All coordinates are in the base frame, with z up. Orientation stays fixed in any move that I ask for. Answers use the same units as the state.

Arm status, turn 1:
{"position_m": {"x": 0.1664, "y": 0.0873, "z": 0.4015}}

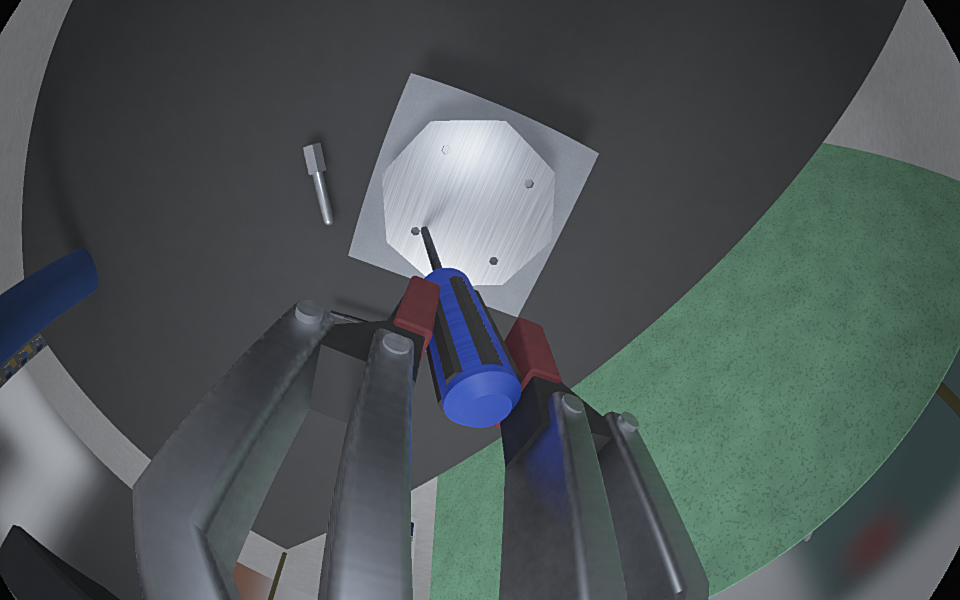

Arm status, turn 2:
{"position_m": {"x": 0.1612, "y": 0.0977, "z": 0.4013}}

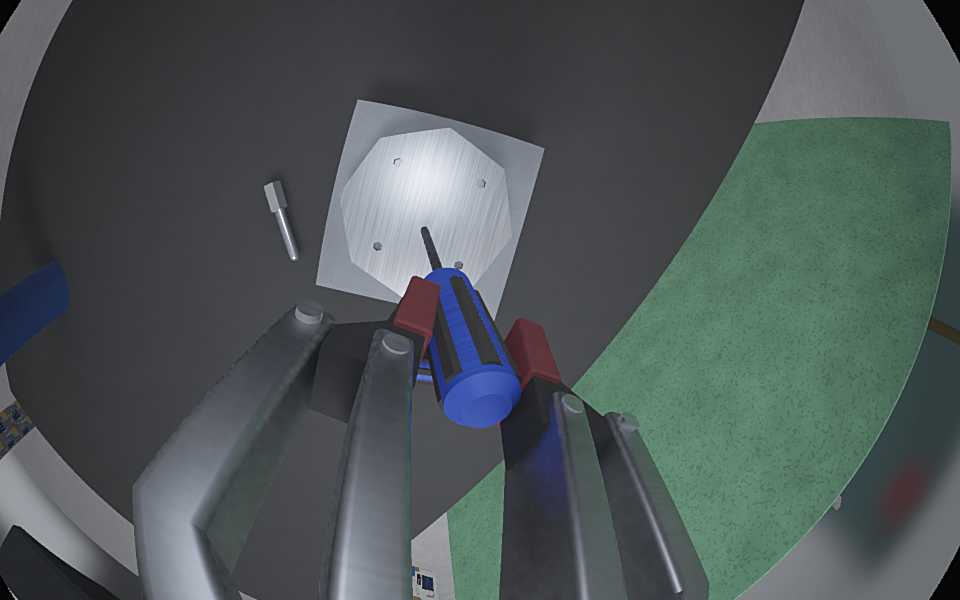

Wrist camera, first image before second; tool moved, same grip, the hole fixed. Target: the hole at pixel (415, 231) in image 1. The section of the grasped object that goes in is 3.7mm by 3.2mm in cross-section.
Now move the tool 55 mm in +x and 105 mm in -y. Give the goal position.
{"x": 0.2162, "y": -0.0073, "z": 0.4013}
